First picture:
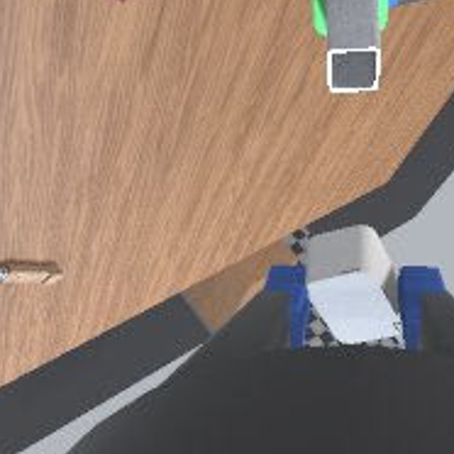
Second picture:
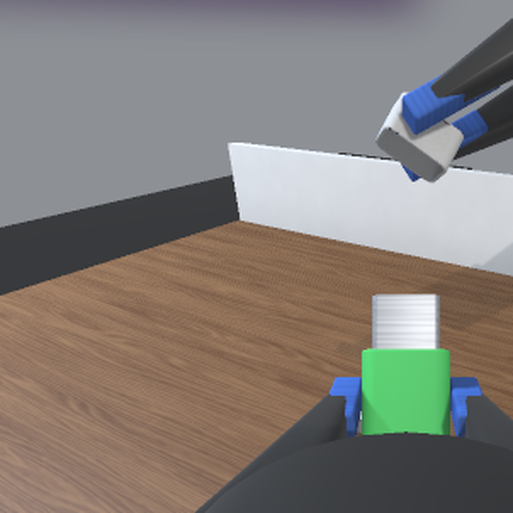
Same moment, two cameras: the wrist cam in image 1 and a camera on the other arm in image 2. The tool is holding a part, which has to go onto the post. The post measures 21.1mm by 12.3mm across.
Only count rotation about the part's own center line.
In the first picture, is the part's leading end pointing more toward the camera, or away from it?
away
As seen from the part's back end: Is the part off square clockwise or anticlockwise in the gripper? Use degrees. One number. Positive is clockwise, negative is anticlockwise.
-21
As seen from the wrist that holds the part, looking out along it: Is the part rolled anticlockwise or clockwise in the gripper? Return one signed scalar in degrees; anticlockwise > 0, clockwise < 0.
21
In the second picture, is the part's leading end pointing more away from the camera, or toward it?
toward
